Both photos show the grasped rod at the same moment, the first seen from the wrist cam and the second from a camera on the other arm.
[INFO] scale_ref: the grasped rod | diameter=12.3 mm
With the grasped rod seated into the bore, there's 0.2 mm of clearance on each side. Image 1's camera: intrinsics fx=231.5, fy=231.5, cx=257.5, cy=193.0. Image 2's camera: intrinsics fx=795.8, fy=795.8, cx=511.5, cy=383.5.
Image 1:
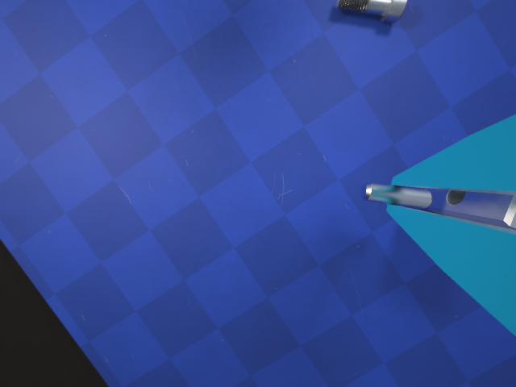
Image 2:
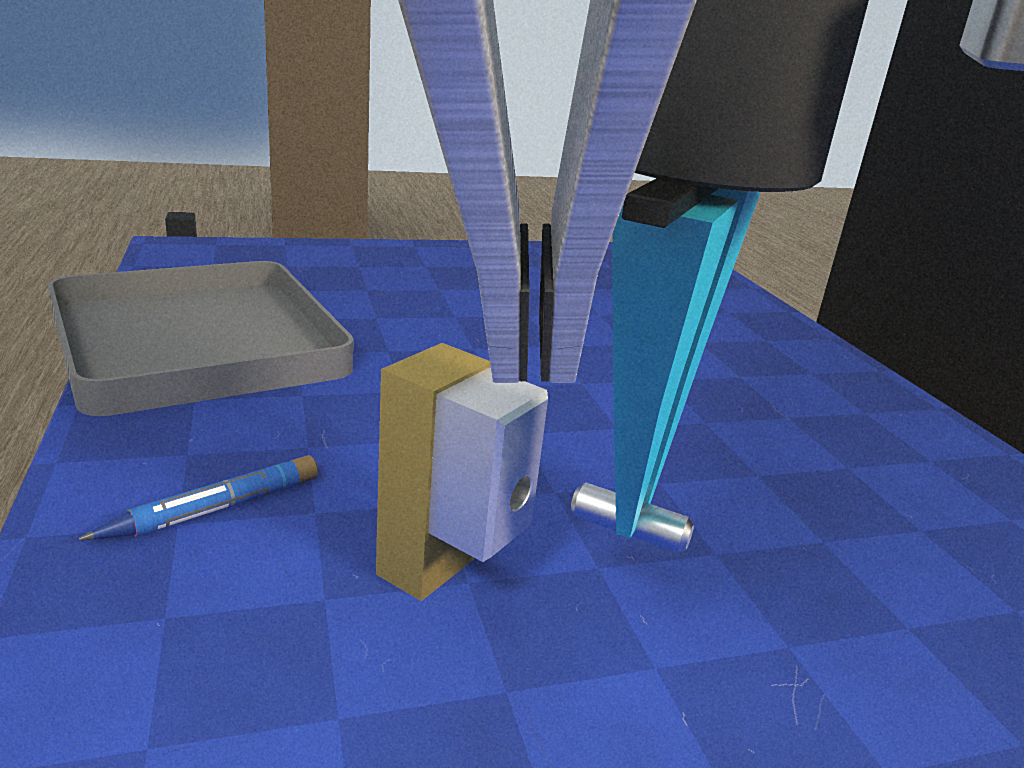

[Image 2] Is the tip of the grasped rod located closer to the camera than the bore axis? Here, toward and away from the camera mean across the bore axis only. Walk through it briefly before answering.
Image 2: leading end at (575, 497), bore at (521, 493)
Image 1: leading end at (427, 199), bore at (455, 195)
Let g be the gap along the axis, d the offset away from image 2's camera, and s the offset downward in image 2
s ≈ -6.4 mm
In image 2 it looks 17.6 mm out along the axis: 0.91 g + 0.42 d + 0.01 s = 17.6
In image 1 it looks 7.7 mm across the axis (down is positive): 0.89 d - 0.46 s = 7.7
Solving: g = 16.9 mm, d = 5.3 mm
=> no
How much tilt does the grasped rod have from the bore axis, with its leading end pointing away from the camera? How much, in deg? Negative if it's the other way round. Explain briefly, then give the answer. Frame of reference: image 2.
Leading end at (575, 497)
30 mm back along its center line: (659, 526)
If it were straight, that would be at (654, 533)
The difference has a component of 3.1 px farther from the camera
At about 0.82 px/mm, that's 3.1 / 0.82 = 3.8 mm
Its tail end leans asin(3.8 / 30) = 7° that way, so its leading end points closer to the camera
=> -7
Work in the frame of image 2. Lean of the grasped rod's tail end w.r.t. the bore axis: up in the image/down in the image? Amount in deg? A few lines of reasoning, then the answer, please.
Leading end at (575, 497)
30 mm back along its center line: (659, 526)
If it were straight, that would be at (654, 533)
The difference has a component of 8.9 px up in the image
At about 3.06 px/mm, that's 8.9 / 3.06 = 2.9 mm
Its tail end leans asin(2.9 / 30) = 6° that way, so its leading end points down in the image
=> up, 6°
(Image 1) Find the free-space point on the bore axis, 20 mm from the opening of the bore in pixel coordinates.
(425, 185)
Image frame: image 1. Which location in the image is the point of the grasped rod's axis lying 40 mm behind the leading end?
(364, 190)
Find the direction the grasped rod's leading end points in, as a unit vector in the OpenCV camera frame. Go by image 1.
[0.99, 0.14, -0.01]
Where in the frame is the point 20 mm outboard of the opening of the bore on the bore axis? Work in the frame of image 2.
(570, 516)
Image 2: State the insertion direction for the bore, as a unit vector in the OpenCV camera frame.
[-0.82, -0.32, 0.48]
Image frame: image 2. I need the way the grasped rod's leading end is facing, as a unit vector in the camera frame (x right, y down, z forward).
[-0.90, -0.27, 0.35]
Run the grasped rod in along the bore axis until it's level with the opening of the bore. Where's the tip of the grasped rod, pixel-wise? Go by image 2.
(534, 479)
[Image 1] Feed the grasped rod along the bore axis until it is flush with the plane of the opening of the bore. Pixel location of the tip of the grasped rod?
(453, 207)
